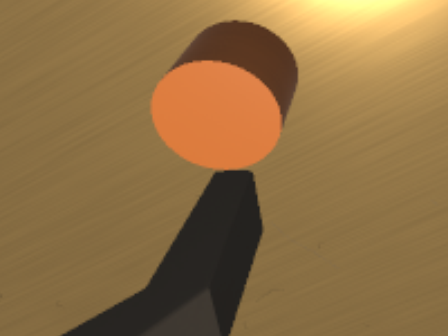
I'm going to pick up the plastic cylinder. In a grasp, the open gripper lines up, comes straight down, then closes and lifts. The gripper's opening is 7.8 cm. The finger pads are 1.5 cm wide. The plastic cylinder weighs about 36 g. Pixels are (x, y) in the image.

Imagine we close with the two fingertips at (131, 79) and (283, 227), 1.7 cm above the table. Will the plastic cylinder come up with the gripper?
No
